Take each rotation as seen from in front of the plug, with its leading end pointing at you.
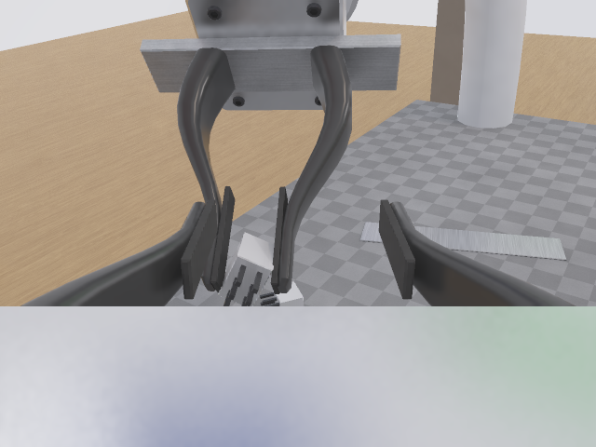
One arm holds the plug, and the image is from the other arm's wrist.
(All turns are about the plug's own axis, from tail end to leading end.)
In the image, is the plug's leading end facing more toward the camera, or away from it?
toward
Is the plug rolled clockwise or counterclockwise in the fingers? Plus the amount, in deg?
clockwise, 27 degrees
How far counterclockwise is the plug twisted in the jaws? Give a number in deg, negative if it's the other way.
-27
